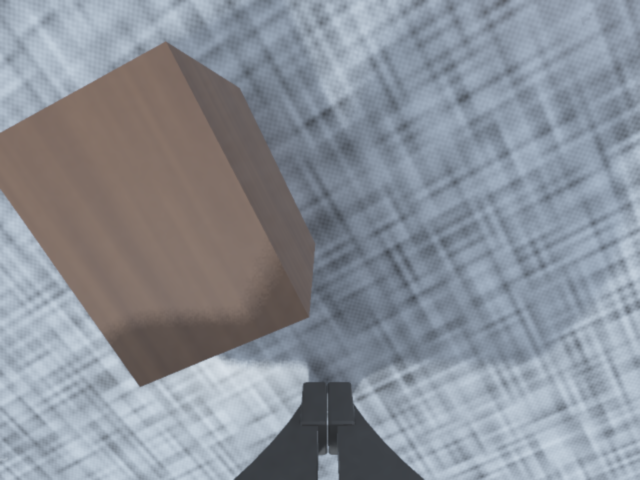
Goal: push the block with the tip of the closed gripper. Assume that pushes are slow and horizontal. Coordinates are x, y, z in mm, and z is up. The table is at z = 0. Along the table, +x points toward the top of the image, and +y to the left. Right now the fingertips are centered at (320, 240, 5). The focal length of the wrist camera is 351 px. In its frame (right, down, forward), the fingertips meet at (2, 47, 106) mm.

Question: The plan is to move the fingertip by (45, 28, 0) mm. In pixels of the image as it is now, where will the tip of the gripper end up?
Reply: (222, 255)

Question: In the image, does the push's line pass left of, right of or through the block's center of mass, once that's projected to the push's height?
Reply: Left of it

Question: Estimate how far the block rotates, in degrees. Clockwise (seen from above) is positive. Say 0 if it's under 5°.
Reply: 24
